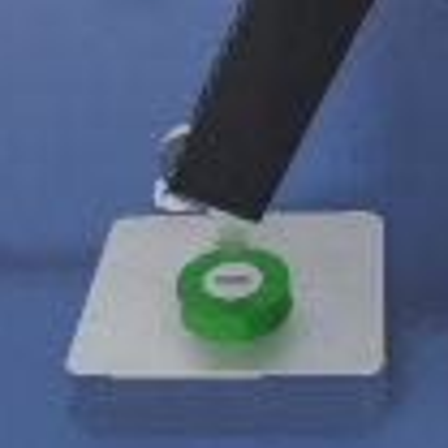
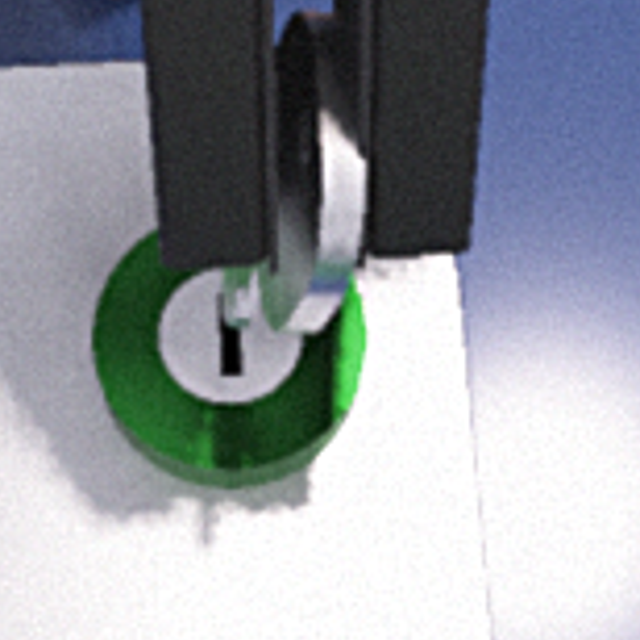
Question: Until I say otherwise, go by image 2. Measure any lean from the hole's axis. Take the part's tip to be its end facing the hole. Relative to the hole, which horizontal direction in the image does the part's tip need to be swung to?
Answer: Right
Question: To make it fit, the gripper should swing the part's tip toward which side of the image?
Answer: Right
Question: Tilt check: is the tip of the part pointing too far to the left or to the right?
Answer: left
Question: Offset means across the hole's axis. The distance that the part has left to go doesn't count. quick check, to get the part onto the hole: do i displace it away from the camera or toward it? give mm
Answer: toward the camera, 1 mm
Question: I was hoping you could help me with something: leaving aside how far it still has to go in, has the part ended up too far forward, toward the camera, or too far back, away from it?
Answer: back
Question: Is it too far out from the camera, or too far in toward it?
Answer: Too far out from the camera, 1 mm.
